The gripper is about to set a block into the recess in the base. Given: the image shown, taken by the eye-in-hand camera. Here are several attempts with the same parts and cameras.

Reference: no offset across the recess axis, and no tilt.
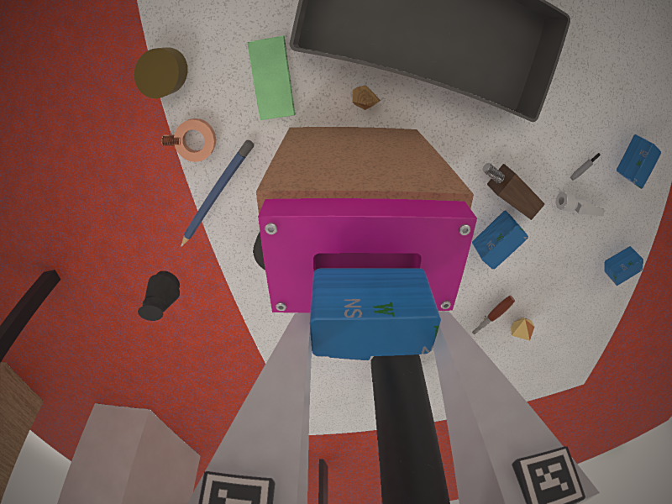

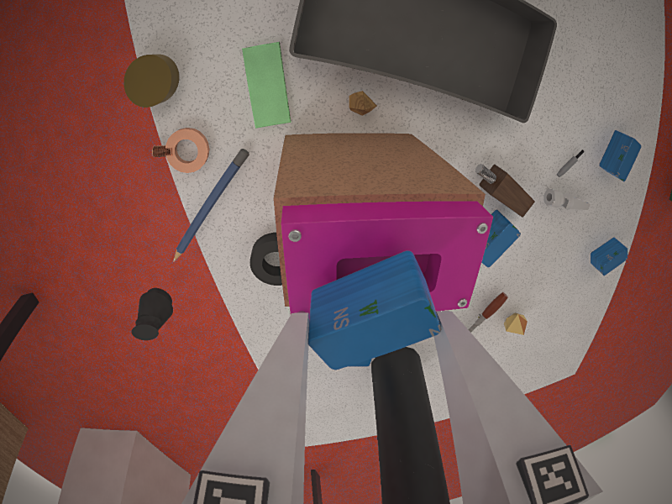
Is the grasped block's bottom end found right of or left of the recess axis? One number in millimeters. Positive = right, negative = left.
-10.5
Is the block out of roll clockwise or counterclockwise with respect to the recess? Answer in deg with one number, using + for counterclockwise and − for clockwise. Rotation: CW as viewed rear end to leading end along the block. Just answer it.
28
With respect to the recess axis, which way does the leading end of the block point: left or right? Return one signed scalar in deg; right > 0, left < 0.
6
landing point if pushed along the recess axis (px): [365, 277]

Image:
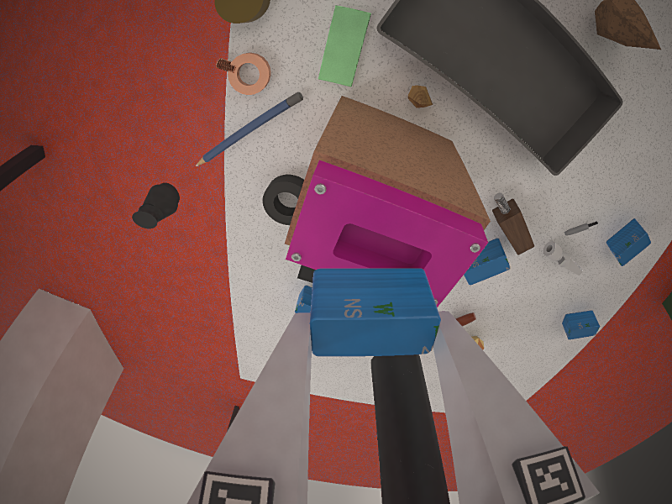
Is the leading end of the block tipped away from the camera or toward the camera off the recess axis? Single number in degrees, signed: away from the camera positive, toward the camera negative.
5
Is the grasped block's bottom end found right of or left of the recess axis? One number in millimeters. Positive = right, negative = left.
-5.9
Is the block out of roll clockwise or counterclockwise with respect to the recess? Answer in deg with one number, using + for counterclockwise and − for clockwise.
19
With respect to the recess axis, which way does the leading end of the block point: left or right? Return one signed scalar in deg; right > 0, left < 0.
-7
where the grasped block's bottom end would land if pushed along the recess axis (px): [371, 243]

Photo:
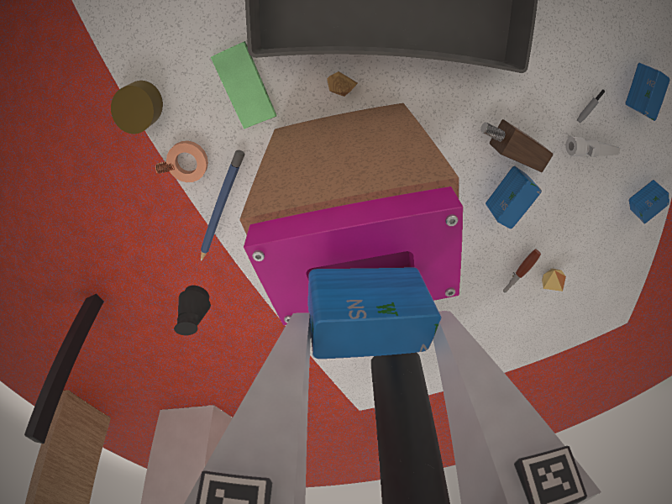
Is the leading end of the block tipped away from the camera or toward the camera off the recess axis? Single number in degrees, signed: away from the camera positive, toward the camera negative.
4
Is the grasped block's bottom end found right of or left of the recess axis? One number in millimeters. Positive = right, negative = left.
-0.2
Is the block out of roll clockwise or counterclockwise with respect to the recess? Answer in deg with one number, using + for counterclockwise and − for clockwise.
-17
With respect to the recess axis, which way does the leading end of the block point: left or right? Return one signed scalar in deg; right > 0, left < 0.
-6
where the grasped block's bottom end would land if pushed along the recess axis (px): [361, 273]

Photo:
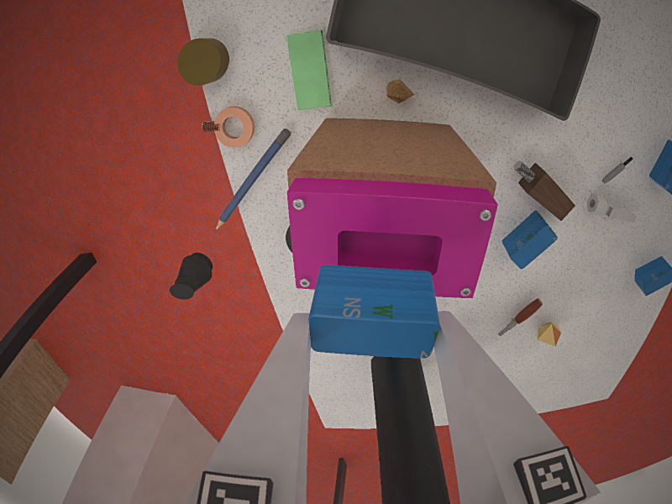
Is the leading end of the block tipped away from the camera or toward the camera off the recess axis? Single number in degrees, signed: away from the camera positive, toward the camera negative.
-2
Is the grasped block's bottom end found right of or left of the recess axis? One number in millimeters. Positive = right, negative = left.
-6.5
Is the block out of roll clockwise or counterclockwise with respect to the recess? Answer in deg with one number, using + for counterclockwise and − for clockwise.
-1
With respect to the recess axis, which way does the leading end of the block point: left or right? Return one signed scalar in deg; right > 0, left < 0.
-1
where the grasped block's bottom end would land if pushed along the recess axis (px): [375, 261]

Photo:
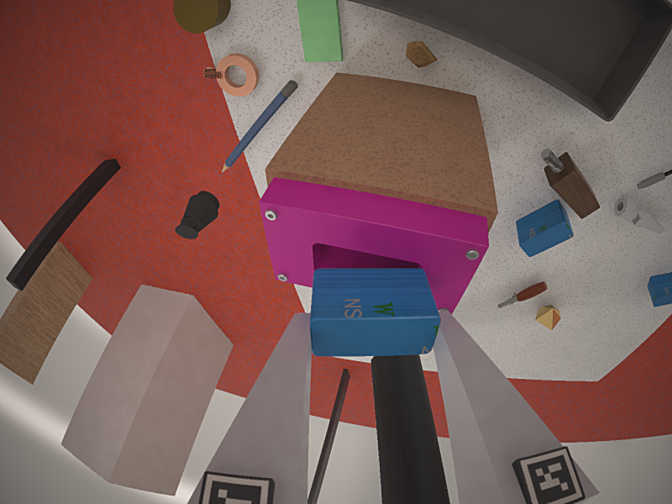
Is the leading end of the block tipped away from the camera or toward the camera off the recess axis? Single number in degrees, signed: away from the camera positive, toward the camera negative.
17
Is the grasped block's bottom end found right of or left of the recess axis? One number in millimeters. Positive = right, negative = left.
3.6
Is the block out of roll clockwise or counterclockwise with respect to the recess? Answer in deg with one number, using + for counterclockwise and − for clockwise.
2
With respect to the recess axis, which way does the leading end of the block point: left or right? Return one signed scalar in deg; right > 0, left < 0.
-13
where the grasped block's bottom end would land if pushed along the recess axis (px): [372, 271]

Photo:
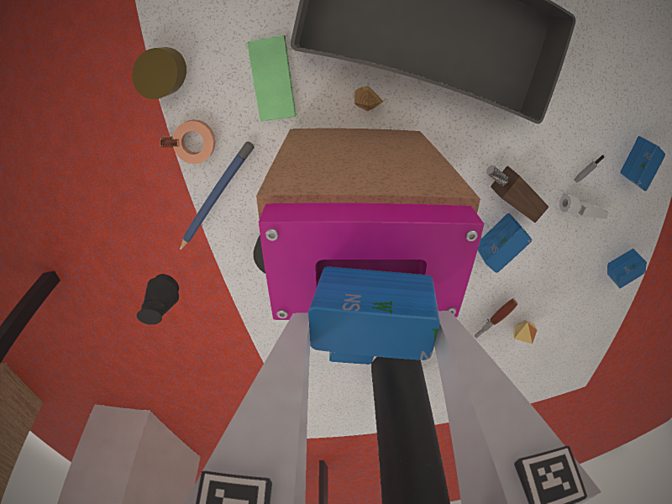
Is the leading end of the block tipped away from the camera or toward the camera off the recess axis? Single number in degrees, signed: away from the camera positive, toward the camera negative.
7
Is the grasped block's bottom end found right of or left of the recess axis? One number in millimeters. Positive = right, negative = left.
1.8
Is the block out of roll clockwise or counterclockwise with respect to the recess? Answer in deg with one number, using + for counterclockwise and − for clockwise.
0
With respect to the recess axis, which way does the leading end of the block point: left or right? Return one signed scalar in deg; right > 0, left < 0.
8
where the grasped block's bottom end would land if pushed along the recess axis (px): [375, 284]
